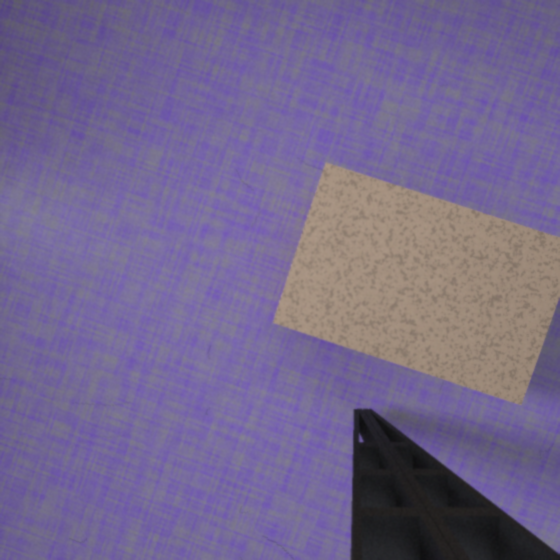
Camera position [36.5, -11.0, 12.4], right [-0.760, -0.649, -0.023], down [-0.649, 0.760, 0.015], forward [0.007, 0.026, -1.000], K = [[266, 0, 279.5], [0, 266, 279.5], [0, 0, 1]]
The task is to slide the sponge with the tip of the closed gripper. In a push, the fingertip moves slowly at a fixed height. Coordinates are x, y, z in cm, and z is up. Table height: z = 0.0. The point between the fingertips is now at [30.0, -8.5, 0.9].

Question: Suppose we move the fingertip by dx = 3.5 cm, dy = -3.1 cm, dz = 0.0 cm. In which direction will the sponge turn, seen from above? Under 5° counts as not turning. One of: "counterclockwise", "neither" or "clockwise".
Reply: clockwise

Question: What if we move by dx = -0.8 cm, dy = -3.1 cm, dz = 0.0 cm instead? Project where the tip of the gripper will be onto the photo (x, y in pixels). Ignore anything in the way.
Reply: [424, 375]

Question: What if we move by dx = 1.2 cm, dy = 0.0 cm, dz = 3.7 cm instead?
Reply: [369, 460]

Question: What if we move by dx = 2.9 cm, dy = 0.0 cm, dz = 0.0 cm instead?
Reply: [311, 374]
